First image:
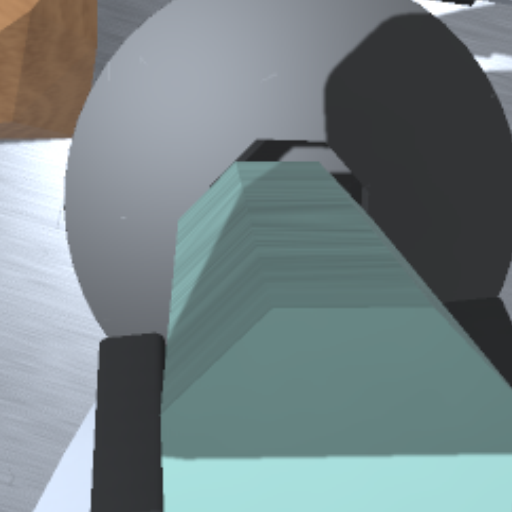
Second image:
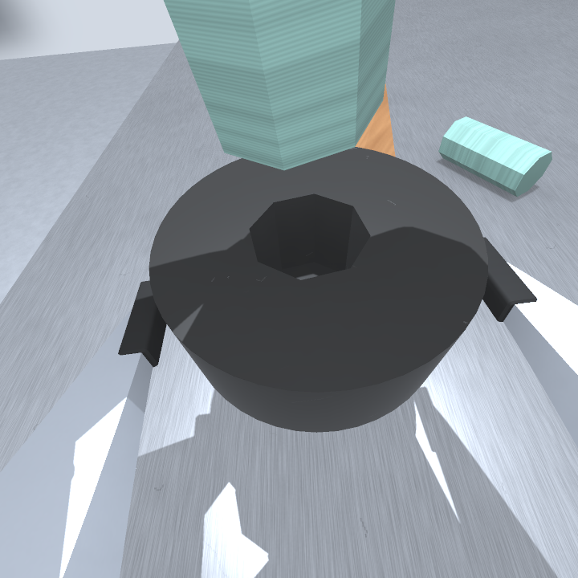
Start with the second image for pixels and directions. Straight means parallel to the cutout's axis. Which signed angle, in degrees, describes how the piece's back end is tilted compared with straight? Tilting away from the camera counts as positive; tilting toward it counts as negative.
-10°
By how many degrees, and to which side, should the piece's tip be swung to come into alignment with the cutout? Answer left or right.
5 degrees, left
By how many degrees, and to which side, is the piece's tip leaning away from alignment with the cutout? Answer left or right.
5 degrees, right
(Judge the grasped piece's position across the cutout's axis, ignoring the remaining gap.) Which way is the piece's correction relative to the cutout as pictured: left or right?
Right
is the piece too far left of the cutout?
yes
